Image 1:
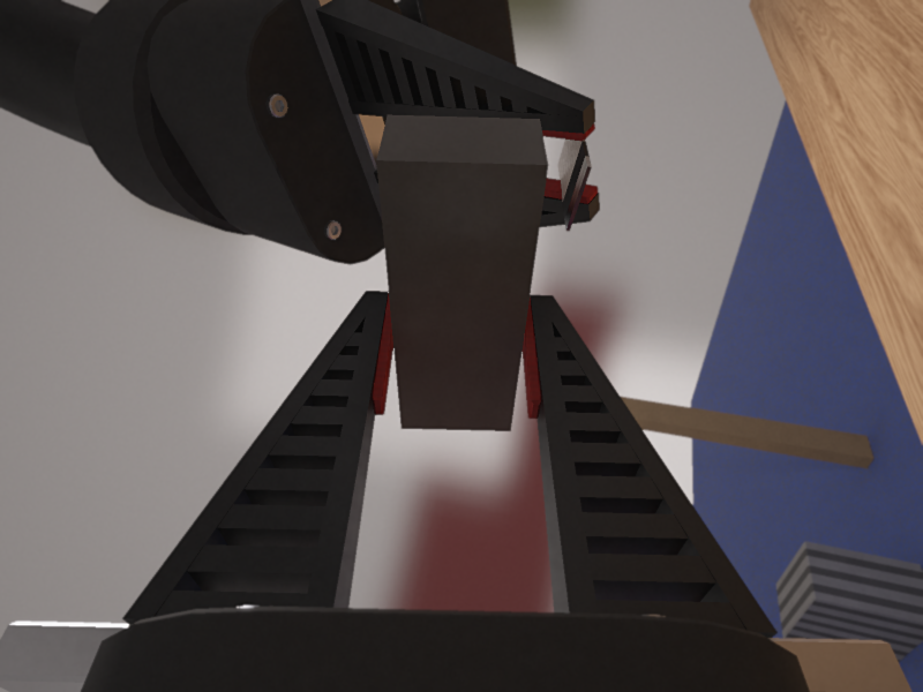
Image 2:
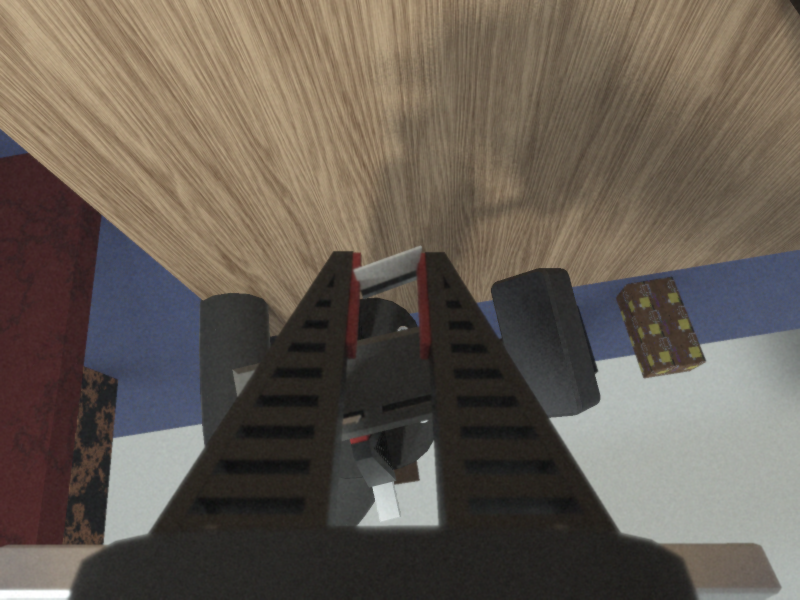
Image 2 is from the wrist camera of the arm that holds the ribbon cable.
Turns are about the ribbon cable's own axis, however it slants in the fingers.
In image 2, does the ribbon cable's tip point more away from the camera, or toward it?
Away
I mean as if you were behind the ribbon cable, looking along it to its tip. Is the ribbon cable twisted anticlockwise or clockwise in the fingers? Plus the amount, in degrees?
Anticlockwise, 21 deg
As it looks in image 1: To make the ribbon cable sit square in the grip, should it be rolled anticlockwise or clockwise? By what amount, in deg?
Anticlockwise, 21 deg
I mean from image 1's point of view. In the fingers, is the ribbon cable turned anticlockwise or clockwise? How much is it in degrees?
Clockwise, 21 deg
